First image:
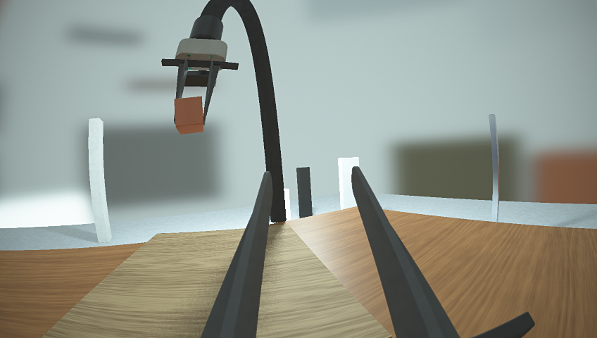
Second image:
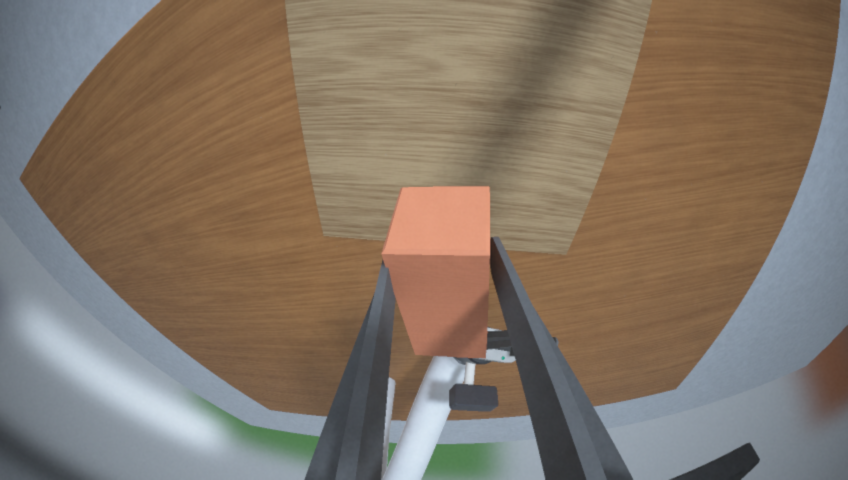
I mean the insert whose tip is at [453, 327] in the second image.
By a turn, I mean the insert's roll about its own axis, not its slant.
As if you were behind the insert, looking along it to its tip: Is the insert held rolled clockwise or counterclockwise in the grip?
clockwise
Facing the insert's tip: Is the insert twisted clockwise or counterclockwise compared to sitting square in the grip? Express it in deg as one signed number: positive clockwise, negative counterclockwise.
-9
